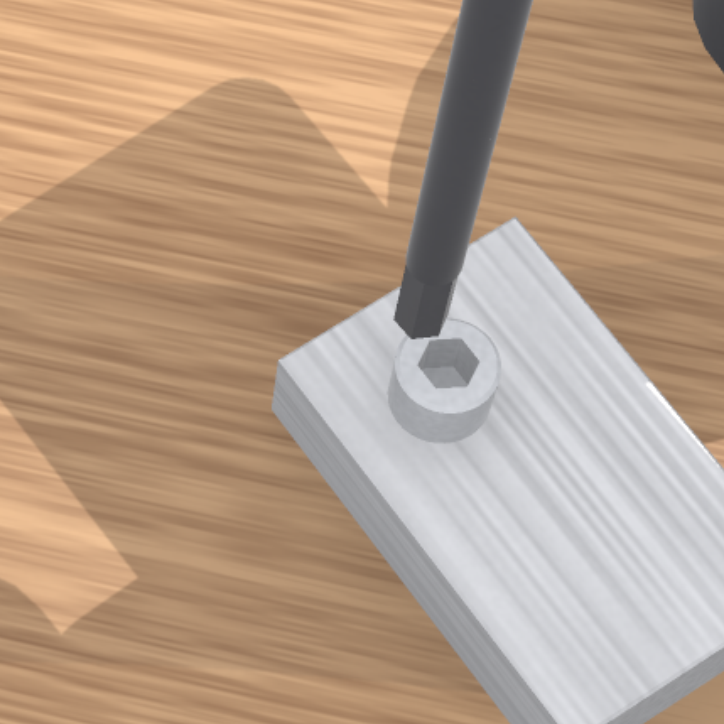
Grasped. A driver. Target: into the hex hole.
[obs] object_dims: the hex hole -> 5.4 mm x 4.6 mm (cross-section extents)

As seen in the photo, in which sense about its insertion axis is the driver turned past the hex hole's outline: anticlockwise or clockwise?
anticlockwise
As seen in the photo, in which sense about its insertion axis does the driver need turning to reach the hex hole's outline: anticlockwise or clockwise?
clockwise
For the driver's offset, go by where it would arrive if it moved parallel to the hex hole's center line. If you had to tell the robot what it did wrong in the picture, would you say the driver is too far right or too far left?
I'd say it's too far left.
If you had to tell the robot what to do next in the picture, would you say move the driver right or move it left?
I'd say move it right.
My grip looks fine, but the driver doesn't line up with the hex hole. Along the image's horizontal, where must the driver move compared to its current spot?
To the right of it.
